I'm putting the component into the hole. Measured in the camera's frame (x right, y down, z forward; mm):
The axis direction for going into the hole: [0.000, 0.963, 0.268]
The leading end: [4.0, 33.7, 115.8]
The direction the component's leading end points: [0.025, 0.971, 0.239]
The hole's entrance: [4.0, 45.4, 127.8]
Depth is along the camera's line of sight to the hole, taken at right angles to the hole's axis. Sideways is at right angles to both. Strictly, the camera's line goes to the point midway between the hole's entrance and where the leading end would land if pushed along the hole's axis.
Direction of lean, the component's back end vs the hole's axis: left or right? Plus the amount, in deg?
Left, 1.5°

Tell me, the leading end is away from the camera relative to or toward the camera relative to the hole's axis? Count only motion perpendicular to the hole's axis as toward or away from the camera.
Toward

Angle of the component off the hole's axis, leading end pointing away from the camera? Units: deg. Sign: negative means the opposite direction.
-1.7

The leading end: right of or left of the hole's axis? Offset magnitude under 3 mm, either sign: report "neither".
neither
